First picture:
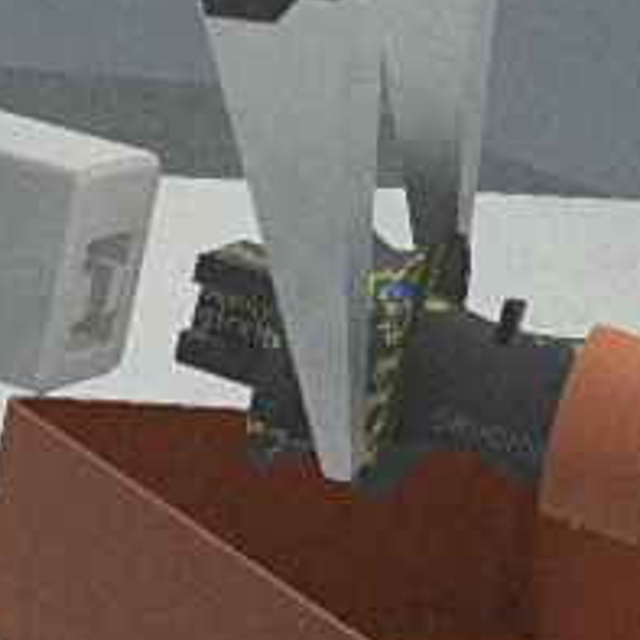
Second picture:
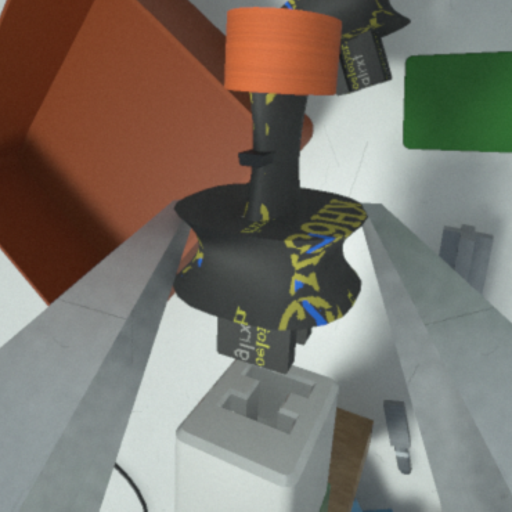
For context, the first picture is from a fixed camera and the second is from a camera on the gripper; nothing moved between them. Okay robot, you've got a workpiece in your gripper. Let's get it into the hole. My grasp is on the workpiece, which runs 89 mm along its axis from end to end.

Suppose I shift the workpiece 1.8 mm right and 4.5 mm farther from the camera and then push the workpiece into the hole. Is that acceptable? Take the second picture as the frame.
Not yet. Tilt the workpiece's tail end 2 degrees closer to the camera, pivoting on its leading end. Then make that move, and guide it straight in.

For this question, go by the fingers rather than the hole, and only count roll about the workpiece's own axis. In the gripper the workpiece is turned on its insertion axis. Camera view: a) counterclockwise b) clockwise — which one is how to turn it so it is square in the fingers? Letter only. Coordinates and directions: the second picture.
a

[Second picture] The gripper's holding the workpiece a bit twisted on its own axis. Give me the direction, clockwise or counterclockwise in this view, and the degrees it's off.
Clockwise, 22°
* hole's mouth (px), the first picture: [102, 295]
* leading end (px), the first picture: [205, 298]
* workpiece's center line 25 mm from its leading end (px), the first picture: [331, 339]
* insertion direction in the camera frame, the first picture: [-0.91, -0.25, 0.34]
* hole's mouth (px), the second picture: [268, 393]
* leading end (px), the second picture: [266, 344]
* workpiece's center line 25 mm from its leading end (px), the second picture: [271, 262]
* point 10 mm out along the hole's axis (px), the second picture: [270, 365]
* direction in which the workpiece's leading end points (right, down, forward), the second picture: [-0.06, 0.98, 0.21]
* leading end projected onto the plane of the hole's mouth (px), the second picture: [261, 403]
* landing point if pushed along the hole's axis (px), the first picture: [107, 270]
